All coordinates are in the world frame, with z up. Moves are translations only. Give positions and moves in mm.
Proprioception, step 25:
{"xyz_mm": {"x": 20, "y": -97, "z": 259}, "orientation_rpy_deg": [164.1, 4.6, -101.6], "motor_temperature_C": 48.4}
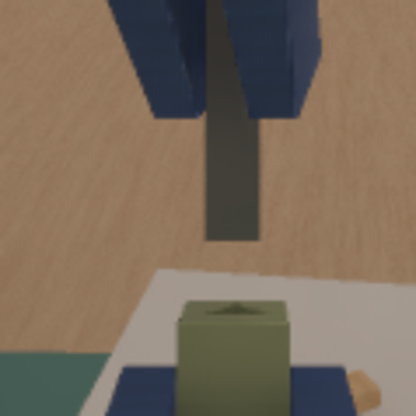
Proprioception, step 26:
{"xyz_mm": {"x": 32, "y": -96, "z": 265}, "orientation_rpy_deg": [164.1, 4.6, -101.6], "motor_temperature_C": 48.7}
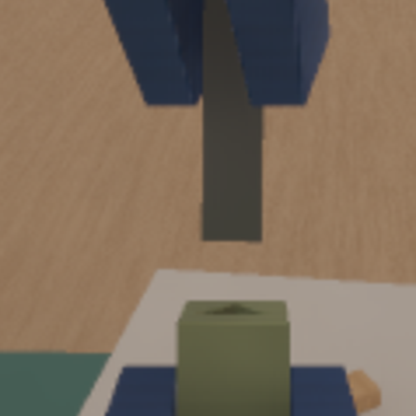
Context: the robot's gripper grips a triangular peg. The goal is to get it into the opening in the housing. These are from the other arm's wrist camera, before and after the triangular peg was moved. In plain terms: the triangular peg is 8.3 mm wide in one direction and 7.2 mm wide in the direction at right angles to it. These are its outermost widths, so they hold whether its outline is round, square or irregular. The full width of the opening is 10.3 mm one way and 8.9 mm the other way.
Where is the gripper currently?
{"x": 32, "y": -96, "z": 265}
